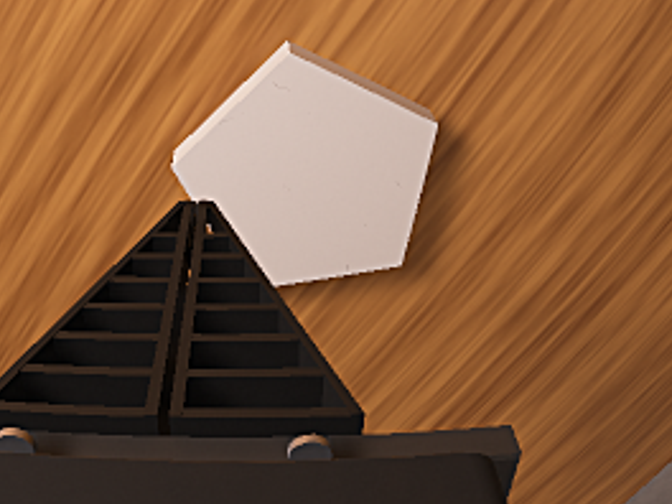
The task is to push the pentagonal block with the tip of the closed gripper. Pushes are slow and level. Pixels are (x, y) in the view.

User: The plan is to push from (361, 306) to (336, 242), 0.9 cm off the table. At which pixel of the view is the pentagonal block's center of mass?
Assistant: (309, 176)

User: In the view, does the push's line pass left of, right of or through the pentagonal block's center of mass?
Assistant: Through it

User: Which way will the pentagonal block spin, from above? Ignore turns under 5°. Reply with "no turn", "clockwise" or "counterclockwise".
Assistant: no turn
